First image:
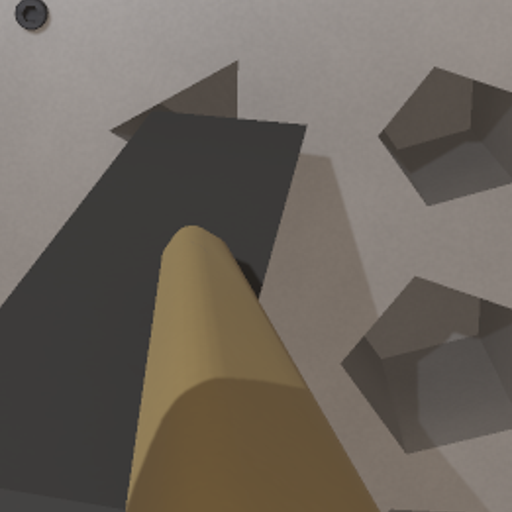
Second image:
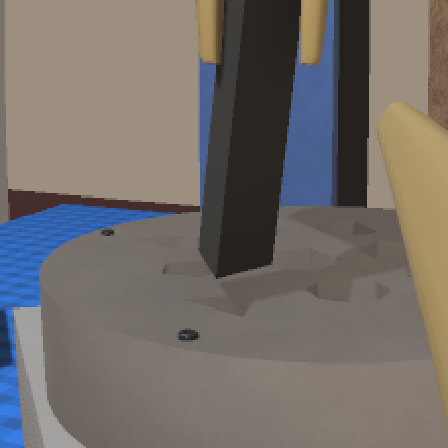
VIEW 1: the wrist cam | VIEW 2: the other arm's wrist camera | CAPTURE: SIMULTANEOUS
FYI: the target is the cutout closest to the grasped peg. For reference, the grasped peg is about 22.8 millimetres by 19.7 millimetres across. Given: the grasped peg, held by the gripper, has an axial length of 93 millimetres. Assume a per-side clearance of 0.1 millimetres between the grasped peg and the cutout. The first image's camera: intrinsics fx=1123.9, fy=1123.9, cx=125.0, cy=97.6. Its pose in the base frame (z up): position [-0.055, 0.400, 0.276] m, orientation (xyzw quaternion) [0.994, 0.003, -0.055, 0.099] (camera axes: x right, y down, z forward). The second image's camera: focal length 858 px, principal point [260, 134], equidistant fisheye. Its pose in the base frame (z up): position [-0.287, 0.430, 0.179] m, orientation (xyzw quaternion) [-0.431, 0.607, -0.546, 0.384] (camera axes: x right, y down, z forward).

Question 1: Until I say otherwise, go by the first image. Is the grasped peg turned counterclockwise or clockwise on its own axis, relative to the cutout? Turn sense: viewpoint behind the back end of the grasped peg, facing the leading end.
clockwise
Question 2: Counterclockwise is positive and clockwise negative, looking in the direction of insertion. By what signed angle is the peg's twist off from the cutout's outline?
-33°
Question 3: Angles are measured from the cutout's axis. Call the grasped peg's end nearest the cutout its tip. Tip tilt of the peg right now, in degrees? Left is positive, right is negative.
-7°
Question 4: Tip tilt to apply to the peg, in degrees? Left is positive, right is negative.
+7°
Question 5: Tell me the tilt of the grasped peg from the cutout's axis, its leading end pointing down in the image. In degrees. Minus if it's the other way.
-4
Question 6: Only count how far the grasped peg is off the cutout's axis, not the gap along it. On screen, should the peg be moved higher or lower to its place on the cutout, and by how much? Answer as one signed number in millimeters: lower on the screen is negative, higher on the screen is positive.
+1.7 mm
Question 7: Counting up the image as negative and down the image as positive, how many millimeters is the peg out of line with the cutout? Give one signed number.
+1.7 mm
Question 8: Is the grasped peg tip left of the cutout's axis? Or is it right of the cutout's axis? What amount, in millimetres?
5.3 mm right
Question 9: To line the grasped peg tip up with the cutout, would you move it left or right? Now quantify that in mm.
5.3 mm left
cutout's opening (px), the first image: [193, 132]
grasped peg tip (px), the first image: [226, 160]
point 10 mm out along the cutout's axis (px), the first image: [190, 147]
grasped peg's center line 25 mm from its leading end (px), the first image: [197, 221]
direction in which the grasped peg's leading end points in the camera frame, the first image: [0.23, -0.26, 0.94]
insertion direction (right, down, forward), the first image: [0.11, -0.20, 0.97]
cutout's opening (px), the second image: [228, 302]
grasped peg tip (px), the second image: [228, 264]
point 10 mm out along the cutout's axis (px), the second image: [228, 269]
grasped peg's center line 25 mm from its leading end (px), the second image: [237, 180]
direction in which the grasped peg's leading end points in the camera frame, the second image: [-0.11, 0.97, 0.20]
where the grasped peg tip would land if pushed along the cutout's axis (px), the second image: [228, 297]
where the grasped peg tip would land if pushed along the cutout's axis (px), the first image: [227, 144]
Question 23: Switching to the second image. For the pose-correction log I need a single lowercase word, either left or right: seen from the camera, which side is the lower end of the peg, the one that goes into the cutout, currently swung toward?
left
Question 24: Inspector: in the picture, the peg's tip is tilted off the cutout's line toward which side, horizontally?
Left
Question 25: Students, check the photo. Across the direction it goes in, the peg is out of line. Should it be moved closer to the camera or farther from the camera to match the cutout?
Closer
